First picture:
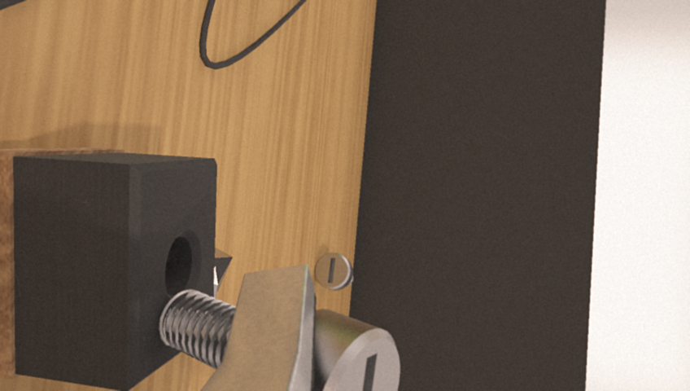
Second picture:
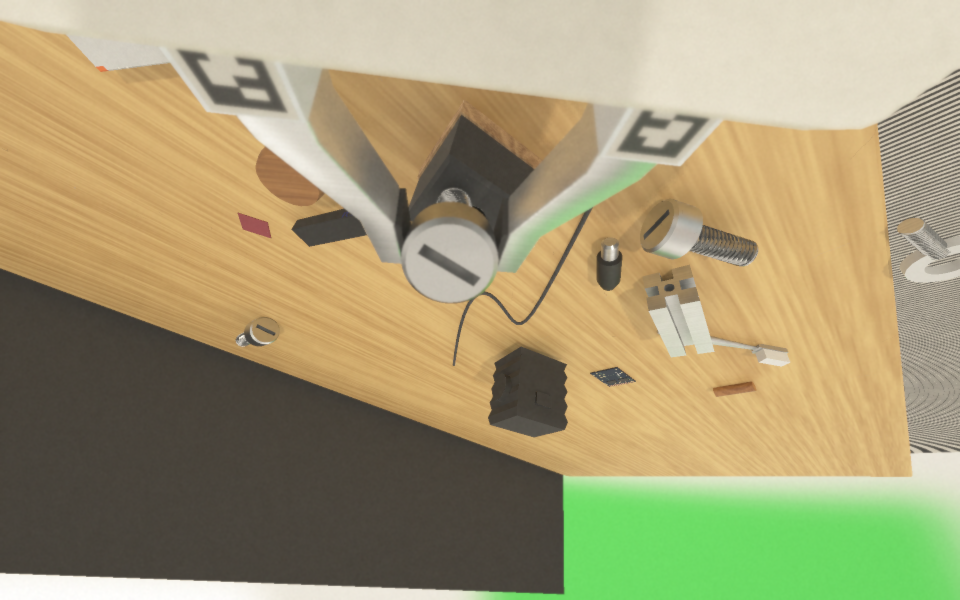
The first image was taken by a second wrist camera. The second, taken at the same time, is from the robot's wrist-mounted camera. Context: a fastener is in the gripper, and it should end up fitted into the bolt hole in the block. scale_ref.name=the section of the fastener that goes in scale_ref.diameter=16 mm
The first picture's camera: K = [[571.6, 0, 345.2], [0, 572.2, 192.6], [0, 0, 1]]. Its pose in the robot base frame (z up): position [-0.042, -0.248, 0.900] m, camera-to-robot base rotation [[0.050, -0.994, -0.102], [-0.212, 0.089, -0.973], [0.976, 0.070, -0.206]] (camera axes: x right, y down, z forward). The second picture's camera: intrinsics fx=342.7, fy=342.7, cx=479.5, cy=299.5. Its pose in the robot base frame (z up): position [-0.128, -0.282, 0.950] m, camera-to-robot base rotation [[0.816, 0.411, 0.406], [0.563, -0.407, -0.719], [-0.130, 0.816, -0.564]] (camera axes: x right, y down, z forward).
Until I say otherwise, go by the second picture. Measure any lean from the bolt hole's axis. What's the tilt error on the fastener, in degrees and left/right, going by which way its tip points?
4° left
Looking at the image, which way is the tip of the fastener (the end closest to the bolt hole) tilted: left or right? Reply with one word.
left
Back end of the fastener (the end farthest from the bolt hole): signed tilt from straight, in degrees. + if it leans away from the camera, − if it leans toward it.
-23°
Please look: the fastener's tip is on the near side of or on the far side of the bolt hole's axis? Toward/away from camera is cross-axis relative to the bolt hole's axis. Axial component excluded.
near side
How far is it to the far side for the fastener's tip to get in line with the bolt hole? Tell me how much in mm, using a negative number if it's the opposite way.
10.5
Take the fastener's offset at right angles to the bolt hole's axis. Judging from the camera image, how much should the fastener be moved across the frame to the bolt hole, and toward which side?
8.5 mm toward the right
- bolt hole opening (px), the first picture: x=184, y=267
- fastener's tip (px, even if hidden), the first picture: x=182, y=316
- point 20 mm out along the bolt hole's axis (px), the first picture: x=252, y=274
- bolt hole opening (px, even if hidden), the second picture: x=469, y=221
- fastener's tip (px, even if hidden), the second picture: x=454, y=204
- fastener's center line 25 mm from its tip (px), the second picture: x=452, y=225
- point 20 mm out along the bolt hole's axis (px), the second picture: x=462, y=251
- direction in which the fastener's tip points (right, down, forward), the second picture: [-0.04, -0.55, 0.83]
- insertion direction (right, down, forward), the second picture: [0.13, -0.82, 0.56]
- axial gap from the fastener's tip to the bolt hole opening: 3.1 mm
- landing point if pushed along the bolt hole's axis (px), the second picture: x=455, y=200
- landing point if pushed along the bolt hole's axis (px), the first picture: x=171, y=315
